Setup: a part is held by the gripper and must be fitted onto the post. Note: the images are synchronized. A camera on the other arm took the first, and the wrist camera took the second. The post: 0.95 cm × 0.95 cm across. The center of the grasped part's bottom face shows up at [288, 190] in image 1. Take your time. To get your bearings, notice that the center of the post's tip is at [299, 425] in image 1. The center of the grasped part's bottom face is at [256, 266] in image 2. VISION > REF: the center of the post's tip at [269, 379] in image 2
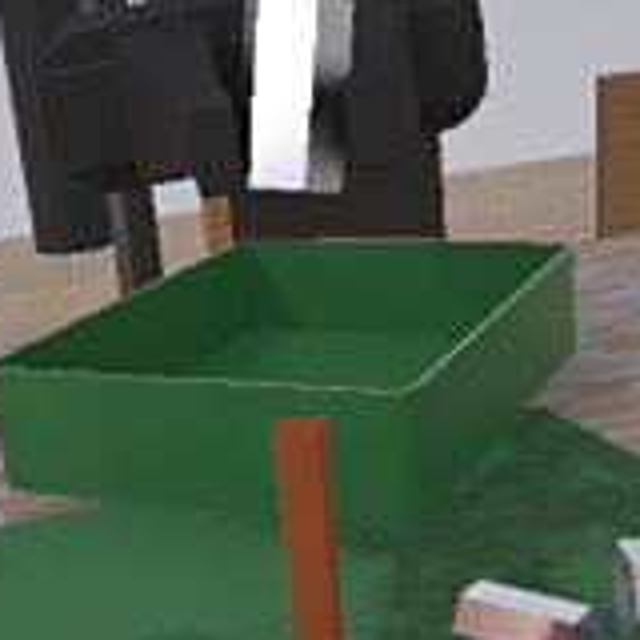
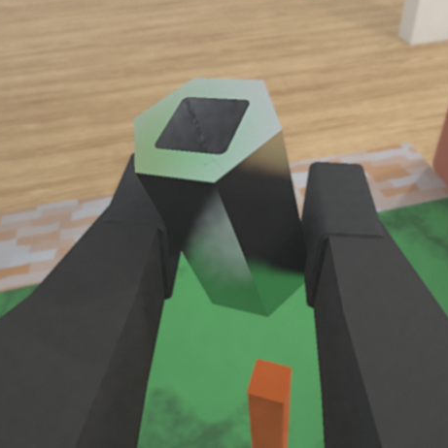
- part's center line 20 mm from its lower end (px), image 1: [294, 82]
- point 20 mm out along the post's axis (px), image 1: [290, 331]
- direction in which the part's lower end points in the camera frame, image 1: [-0.07, 0.97, 0.21]
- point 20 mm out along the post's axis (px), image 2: [269, 337]
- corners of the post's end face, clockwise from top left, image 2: [256, 358], [292, 367], [283, 403], [246, 392]
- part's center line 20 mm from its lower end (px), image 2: [230, 197]
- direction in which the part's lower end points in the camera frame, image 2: [0.22, 0.64, 0.74]
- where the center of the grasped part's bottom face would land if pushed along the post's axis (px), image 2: [260, 386]
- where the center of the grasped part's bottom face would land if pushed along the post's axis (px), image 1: [309, 421]
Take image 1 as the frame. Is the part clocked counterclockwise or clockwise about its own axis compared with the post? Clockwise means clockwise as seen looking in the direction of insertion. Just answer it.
clockwise
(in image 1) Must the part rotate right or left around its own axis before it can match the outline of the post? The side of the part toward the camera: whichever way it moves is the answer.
right
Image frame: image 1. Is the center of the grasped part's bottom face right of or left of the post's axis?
right
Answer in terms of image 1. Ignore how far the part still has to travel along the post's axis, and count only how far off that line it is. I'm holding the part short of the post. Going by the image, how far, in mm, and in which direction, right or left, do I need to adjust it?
2.1 mm, left
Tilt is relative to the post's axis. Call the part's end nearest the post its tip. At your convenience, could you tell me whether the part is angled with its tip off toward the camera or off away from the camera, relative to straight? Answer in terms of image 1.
Toward
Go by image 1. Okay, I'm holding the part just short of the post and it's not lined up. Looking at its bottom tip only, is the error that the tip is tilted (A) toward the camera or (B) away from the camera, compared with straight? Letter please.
A
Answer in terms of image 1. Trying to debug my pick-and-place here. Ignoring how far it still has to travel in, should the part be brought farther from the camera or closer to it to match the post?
Closer
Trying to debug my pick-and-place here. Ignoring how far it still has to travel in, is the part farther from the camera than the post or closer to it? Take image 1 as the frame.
Farther
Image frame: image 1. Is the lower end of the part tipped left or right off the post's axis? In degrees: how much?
8.9° left
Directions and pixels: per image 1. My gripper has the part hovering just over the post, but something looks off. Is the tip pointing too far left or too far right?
Too far left.
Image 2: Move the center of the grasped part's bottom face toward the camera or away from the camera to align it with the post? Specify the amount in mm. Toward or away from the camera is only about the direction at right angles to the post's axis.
1.7 mm away
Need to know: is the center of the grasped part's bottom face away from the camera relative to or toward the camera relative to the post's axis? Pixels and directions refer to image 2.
toward
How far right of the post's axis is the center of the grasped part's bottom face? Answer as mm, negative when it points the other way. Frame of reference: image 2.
-2.3
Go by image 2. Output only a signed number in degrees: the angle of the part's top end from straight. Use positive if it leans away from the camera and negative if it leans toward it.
-8.3
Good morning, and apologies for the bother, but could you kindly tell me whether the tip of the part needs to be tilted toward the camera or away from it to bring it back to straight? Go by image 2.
Toward
